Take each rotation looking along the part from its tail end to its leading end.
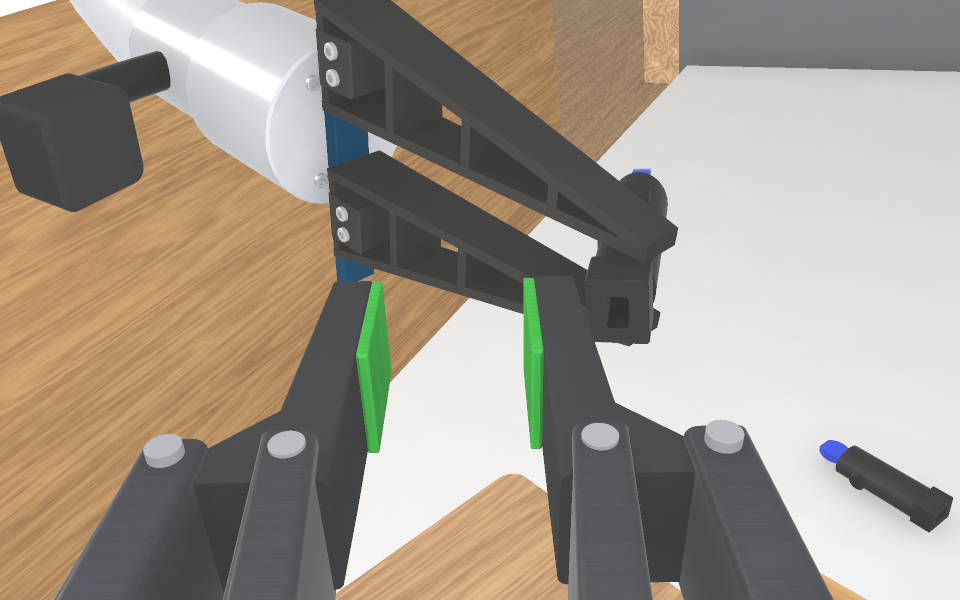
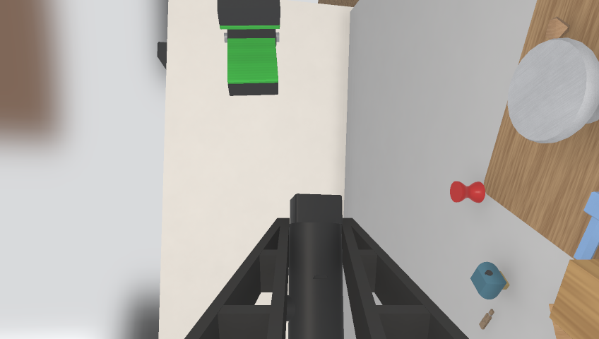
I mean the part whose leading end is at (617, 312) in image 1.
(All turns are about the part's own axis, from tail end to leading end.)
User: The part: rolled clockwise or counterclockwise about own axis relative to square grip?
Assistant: clockwise
